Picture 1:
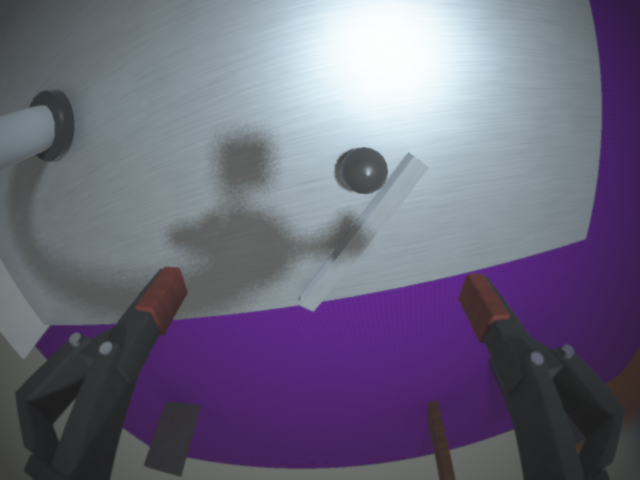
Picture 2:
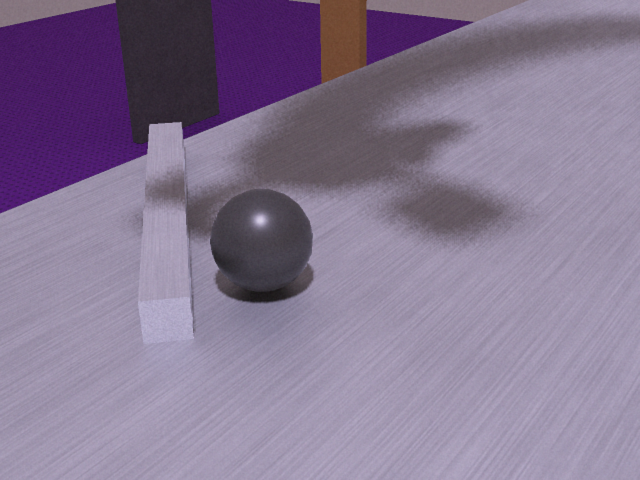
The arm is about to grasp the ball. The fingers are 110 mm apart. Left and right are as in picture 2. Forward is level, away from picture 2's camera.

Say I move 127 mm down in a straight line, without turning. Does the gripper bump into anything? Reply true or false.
false
